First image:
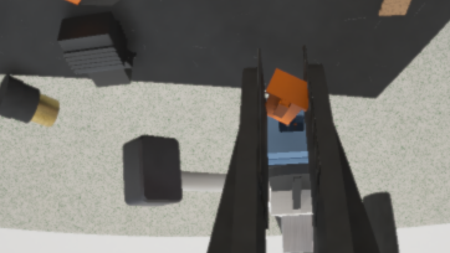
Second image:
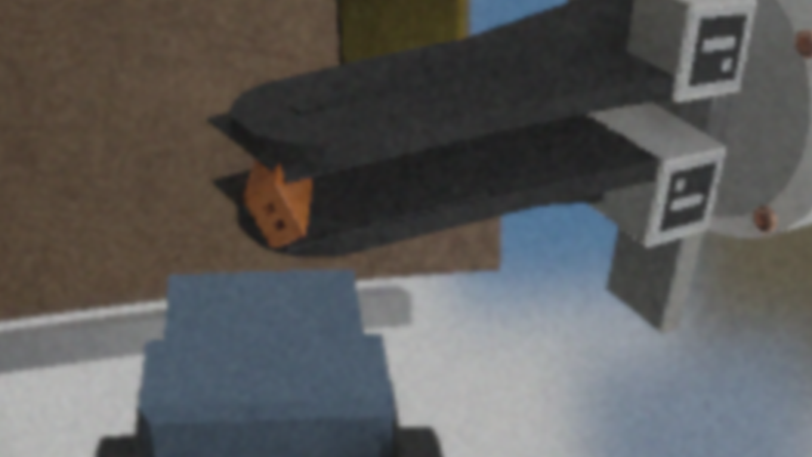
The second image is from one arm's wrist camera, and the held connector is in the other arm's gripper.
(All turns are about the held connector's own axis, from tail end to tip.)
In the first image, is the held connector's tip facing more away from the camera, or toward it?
Away

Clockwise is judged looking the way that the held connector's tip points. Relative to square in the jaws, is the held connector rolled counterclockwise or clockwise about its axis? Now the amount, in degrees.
27.3° clockwise

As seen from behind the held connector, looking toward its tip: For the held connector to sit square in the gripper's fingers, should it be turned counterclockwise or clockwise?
Counterclockwise

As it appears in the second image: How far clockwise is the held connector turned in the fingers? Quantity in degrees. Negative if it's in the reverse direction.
-27.3
